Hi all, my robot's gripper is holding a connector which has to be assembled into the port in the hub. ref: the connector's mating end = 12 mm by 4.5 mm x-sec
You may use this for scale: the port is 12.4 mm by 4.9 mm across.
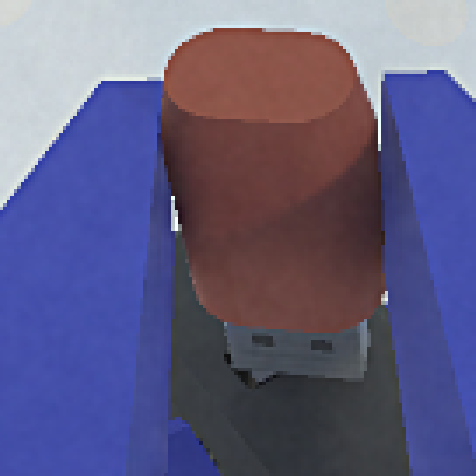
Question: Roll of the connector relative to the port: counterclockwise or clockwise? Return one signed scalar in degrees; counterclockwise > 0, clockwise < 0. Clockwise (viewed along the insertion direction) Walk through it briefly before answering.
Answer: Across its tip, its midline runs from (237, 348) to (366, 360)
Matched to the port, that would run from (247, 389) to (354, 320)
So it's rolled about 43° clockwise
Final answer: -43
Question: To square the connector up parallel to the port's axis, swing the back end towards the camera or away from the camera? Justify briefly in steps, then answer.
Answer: If it were straight, the connector would be seen about 36° from end-on
It's seen about 32° from end-on
Its back end leans 36 - 32 = 4° towards the camera, so its tip points away from the camera
Final answer: Away
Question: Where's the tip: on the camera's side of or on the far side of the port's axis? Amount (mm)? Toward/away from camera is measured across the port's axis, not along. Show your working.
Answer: Tip at (301, 354), port at (292, 342)
Gap along the axis ≈ 0.7 mm
Pushed straight in, it lands at (301, 359)
Its miss has a component of 17.0 px towards the camera
Scale that way ≈ 8.77 px/mm
Offset = 17.0 / 8.77 = 1.9 mm
Final answer: Camera's side, 1.9 mm
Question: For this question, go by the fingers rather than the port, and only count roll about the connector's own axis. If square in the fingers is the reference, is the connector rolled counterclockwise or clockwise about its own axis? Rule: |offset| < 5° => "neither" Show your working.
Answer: Across its tip, its midline runs from (237, 348) to (366, 360)
Square in the fingers, that would run from (236, 359) to (367, 349)
So it's rolled about 11° clockwise
Final answer: Clockwise
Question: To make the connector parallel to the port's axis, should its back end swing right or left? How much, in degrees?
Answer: Right, 5°
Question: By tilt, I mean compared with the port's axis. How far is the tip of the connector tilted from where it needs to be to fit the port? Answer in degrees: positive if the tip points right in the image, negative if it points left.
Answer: +5°
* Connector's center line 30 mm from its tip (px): (270, 149)
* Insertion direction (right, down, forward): [0.02, 0.68, 0.73]
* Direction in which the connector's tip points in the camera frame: [0.10, 0.61, 0.78]
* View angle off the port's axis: 37°
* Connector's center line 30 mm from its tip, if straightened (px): (302, 123)
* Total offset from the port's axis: 2.1 mm
